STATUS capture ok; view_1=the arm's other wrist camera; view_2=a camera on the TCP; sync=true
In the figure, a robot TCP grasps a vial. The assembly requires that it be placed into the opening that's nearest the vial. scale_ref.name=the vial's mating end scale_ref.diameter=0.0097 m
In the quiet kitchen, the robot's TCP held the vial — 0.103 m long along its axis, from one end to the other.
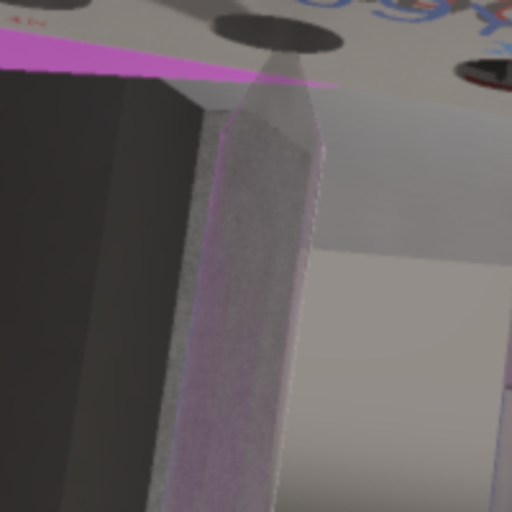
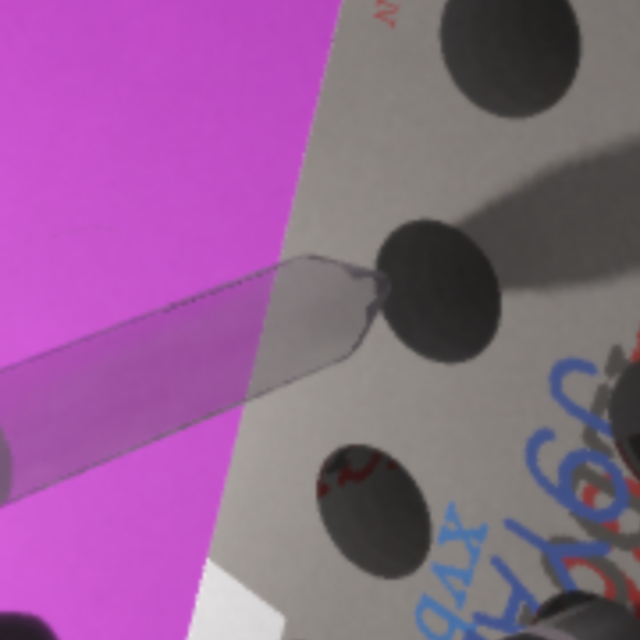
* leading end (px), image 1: (286, 53)
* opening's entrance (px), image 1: (275, 34)
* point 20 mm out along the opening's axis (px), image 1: (245, 248)
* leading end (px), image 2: (378, 284)
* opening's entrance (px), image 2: (435, 291)
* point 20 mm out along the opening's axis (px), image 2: (267, 347)
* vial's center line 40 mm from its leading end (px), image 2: (65, 410)
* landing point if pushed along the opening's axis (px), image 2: (380, 283)
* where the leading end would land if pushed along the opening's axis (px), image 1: (286, 50)
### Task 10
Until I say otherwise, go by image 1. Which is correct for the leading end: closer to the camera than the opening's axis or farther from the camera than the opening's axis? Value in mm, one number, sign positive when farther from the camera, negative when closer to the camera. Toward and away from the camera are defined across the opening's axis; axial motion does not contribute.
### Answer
5.5
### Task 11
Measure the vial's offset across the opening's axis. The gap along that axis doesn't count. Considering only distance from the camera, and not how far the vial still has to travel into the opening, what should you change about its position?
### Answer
Move it closer to the camera
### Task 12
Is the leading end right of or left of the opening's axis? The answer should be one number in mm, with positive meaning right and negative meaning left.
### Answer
1.2
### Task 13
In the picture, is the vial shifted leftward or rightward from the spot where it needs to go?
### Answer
It's shifted rightward.
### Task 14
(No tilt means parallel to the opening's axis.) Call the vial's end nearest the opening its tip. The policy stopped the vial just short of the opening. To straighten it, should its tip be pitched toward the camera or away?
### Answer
Its tip should be pitched toward the camera.
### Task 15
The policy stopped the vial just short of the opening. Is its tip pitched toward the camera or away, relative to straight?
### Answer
Its tip is pitched away from the camera.
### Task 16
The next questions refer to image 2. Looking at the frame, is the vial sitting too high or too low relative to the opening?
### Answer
Too high
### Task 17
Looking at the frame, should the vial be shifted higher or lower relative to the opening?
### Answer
Lower
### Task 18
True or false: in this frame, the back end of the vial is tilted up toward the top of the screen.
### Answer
False
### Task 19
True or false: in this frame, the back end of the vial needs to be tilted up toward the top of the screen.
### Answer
True
